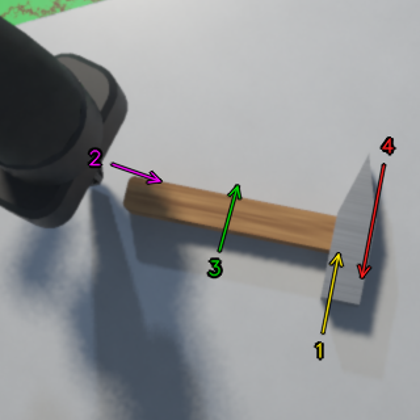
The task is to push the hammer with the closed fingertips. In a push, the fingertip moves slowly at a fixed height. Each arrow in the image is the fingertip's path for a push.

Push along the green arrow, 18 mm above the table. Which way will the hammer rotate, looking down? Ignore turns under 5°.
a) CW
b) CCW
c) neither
a
